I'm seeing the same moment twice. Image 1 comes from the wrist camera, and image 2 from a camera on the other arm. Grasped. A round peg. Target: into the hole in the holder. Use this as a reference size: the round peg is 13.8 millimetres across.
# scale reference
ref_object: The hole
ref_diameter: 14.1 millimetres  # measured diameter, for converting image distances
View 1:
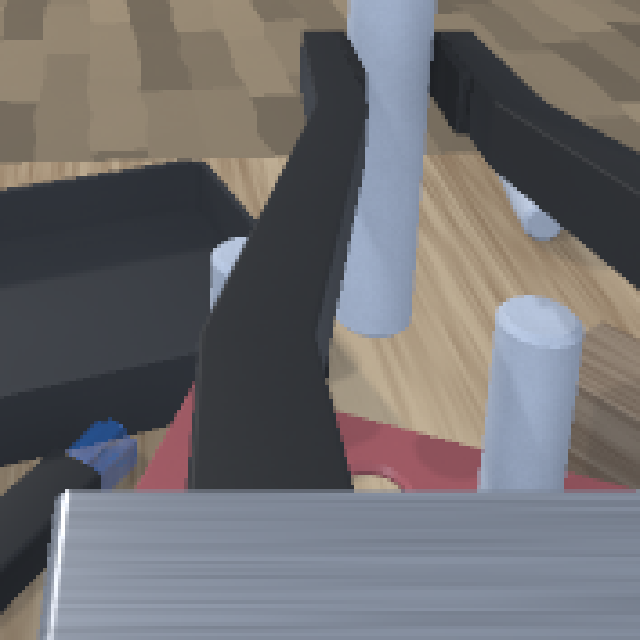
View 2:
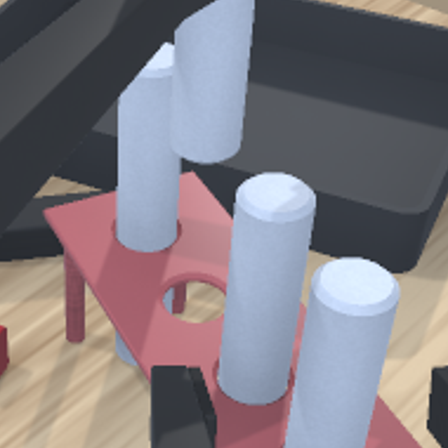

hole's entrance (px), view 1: (372, 494)
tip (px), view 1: (371, 318)
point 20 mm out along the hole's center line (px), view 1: (378, 405)
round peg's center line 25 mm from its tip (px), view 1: (379, 193)
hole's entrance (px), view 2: (196, 297)
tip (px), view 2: (204, 146)
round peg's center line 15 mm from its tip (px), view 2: (209, 80)
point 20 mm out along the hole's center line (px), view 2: (201, 224)
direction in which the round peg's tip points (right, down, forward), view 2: [0.02, 0.75, 0.66]
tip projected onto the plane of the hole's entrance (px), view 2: (193, 289)
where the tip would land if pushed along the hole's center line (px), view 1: (360, 488)
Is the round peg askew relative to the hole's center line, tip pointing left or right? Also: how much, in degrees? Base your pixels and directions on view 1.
0°
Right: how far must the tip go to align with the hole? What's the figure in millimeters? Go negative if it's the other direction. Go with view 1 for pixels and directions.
2.3
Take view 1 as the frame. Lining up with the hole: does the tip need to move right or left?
right
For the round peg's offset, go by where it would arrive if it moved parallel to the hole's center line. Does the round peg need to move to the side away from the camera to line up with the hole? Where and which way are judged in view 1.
No
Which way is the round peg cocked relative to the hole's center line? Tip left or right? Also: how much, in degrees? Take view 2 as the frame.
0°
